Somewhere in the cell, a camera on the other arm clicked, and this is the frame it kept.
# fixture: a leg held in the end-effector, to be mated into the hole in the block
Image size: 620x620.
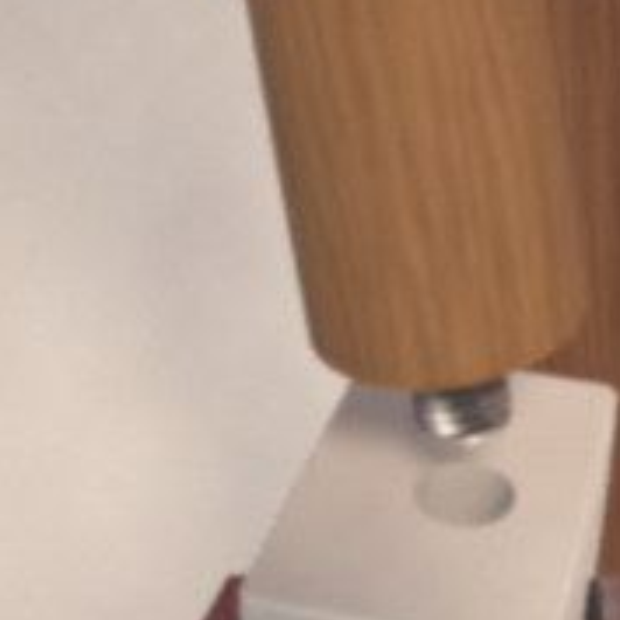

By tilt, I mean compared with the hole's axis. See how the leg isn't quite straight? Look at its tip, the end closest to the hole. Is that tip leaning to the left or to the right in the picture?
Right
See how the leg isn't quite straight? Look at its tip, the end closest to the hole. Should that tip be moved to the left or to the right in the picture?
Left
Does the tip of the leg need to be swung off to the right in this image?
No.
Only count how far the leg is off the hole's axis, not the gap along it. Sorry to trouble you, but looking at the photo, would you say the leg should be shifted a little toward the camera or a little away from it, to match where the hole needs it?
toward
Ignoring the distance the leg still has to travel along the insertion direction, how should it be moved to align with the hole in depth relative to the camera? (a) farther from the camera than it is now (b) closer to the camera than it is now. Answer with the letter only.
b
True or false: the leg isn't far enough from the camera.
False
